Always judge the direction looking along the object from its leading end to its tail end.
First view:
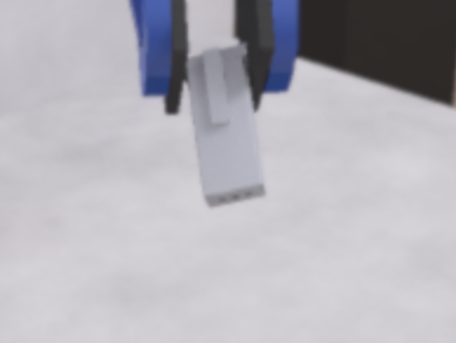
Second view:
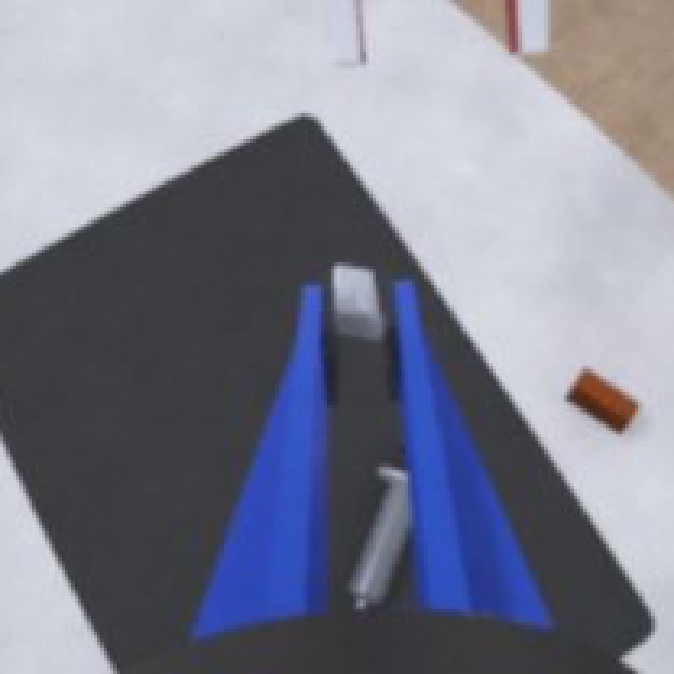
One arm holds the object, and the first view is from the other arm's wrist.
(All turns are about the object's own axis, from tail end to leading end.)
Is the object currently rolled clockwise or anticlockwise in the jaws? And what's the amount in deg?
18 degrees anticlockwise
